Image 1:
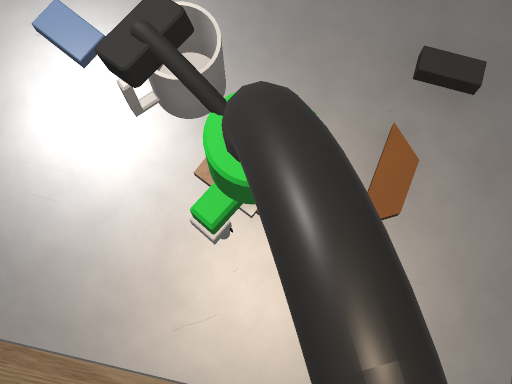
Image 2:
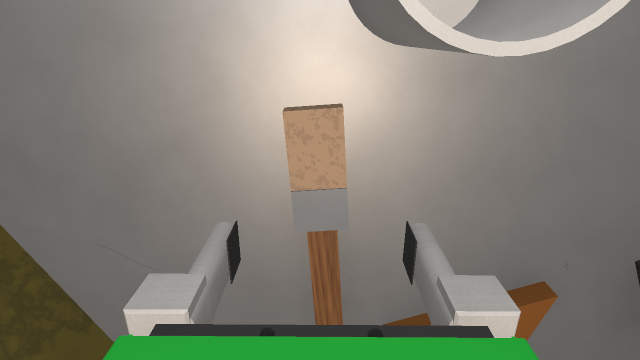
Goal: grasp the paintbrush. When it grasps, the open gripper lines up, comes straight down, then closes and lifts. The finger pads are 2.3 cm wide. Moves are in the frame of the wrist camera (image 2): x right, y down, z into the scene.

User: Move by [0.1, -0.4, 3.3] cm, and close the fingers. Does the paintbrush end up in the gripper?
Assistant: Yes.

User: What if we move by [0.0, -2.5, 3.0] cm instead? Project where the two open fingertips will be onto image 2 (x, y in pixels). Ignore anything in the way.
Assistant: [250, 190] and [392, 190]

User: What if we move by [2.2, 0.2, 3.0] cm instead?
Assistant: [286, 235] and [429, 236]

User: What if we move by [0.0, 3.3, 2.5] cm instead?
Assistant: [248, 289] and [394, 290]

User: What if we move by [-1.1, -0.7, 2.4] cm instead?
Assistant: [228, 222] and [375, 222]

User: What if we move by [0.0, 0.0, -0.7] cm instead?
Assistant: [235, 242] and [407, 243]

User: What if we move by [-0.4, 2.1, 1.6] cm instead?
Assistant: [237, 274] and [389, 275]

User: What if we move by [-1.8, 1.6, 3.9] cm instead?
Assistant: [224, 255] and [360, 255]
